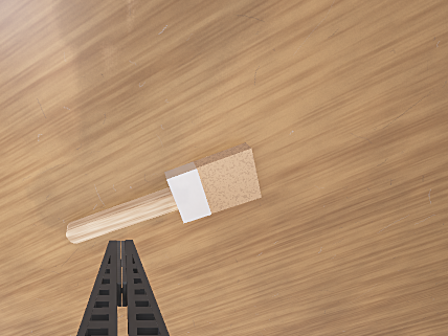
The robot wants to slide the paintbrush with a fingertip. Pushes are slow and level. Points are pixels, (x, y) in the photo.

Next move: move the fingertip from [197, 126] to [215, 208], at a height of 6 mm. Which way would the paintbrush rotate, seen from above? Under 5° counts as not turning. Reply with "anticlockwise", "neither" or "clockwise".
clockwise
